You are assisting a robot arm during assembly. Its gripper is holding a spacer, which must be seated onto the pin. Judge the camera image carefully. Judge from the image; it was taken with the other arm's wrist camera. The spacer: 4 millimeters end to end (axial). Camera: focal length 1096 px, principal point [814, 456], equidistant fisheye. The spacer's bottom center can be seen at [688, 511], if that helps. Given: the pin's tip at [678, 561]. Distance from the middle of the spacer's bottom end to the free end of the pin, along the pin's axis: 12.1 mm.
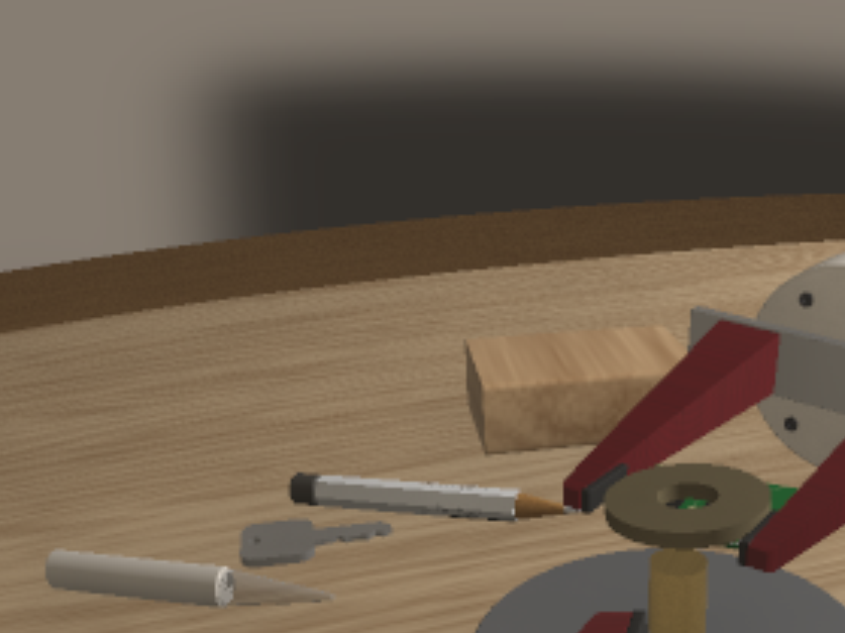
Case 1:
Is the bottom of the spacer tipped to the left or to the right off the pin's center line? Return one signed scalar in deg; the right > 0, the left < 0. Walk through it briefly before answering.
Bottom at [688, 511]
10 mm back along its center line: [686, 474]
If it were straight, that would be at [689, 474]
The difference has a component of 2.4 px to the left
At about 4.14 px/mm, that's 2.4 / 4.14 = 0.6 mm
Its tail end leans asin(0.6 / 10) = 3° that way, so its bottom points to the right
Answer: 3

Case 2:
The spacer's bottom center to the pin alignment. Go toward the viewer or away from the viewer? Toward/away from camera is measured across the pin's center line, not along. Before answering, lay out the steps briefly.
Bottom at [688, 511], pin at [678, 561]
Gap along the axis ≈ 12.1 mm
Pushed straight on, it lands at [687, 554]
Its miss has a component of 6.7 px away from the viewer
Scale that way ≈ 1.99 px/mm
Offset = 6.7 / 1.99 = 3.4 mm
Answer: toward

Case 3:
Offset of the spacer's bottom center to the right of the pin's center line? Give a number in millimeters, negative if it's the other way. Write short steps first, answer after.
Bottom at [688, 511], pin at [678, 561]
Gap along the axis ≈ 12.1 mm
Pushed straight on, it lands at [687, 554]
Its miss has a component of 8.4 px to the right
Scale that way ≈ 4.02 px/mm
Offset = 8.4 / 4.02 = 2.1 mm
Answer: 2.1

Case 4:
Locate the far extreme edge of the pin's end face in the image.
[678, 547]

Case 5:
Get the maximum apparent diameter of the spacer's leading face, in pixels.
166

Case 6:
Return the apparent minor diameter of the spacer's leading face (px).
70

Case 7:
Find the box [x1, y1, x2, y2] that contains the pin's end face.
[649, 547, 707, 576]

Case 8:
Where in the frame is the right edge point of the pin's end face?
[707, 562]

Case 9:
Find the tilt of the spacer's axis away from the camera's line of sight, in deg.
65

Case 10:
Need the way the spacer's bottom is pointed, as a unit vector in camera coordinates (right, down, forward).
[-0.02, 0.93, 0.38]

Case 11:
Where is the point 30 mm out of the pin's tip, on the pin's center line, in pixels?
[681, 450]
